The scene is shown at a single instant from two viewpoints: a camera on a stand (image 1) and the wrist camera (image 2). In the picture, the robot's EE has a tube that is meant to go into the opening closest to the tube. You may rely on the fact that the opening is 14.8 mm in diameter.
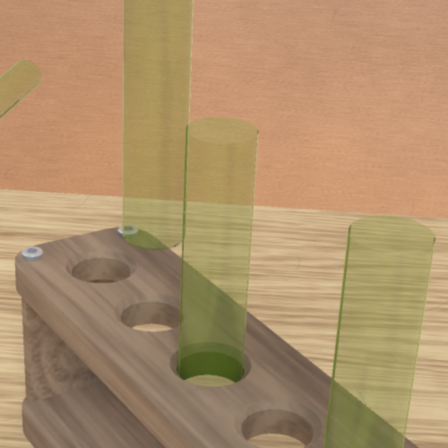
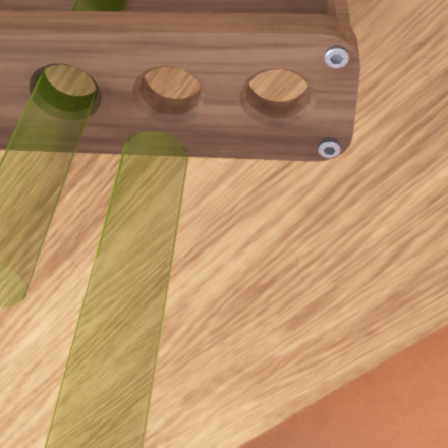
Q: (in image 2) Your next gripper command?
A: It's lined up and straight, so guide it straight in.
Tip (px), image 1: (154, 237)
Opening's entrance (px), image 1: (152, 311)
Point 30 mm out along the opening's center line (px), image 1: (154, 194)
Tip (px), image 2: (156, 153)
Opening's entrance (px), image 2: (169, 95)
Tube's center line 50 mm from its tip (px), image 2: (109, 375)
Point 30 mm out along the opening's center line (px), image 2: (149, 189)
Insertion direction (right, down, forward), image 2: [0.11, -0.59, 0.80]
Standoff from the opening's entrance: 19.5 mm
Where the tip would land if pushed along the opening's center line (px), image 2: (168, 95)
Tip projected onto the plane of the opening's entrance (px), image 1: (152, 312)
